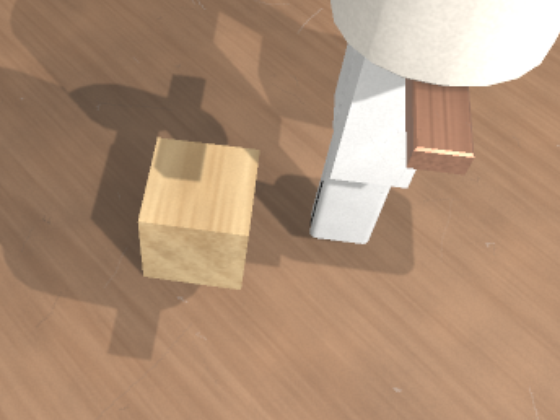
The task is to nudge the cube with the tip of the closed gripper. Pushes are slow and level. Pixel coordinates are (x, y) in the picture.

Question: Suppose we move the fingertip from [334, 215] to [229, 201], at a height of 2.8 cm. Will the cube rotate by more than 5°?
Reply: No.

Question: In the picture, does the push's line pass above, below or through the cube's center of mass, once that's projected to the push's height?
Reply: Through it

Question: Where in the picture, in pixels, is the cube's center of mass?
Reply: [199, 215]

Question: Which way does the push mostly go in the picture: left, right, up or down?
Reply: left
